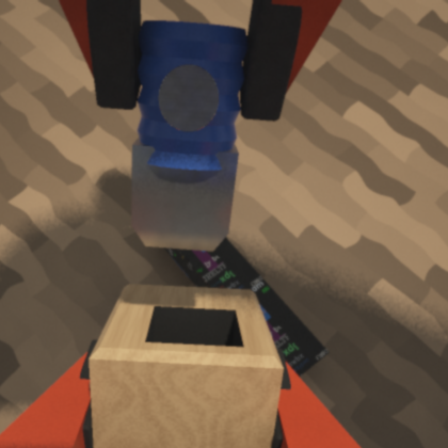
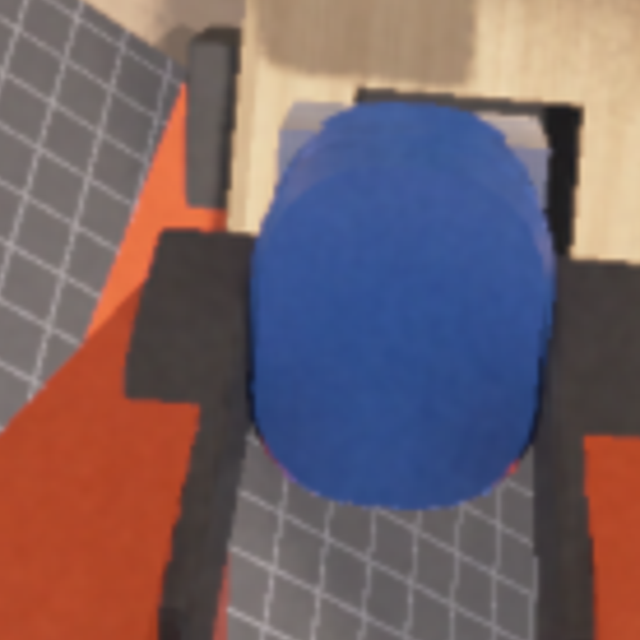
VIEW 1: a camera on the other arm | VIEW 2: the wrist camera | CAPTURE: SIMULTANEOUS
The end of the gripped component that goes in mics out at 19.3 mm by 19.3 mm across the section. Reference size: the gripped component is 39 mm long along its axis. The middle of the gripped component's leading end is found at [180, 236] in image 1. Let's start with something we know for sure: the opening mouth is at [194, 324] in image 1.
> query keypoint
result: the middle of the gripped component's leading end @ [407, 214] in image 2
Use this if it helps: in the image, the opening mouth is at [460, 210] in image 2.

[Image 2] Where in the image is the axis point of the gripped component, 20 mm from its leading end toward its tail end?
[403, 270]
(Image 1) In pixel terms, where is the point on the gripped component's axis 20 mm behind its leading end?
[186, 141]
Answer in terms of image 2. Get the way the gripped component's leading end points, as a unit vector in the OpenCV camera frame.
[0.02, -0.13, 0.99]
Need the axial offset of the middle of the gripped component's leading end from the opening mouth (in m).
0.0212
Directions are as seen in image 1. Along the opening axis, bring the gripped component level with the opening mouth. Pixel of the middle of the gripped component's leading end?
[177, 323]
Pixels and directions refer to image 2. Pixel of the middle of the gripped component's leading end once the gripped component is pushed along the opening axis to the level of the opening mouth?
[415, 203]
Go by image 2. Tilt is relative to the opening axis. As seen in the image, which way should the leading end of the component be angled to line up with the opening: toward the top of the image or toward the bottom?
bottom
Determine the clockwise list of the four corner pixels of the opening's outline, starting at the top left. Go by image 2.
[354, 85], [585, 104], [566, 335], [335, 316]
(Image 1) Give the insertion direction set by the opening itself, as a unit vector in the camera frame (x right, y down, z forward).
[-0.04, 0.92, 0.39]
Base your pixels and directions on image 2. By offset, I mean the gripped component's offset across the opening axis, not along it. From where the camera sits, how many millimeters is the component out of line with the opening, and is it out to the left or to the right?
4.2 mm, to the left
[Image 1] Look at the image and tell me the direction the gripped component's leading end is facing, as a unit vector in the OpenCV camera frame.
[-0.07, 0.85, 0.52]
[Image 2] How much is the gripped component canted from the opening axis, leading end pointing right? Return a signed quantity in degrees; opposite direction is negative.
-1
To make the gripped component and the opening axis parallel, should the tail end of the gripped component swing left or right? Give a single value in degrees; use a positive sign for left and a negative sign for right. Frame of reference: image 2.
1
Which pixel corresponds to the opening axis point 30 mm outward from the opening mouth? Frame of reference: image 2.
[458, 229]
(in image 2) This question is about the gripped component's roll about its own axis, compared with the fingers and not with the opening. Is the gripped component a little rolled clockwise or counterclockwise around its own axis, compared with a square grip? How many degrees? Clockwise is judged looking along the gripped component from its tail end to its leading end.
0°
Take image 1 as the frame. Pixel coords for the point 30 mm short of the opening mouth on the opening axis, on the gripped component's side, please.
[201, 197]
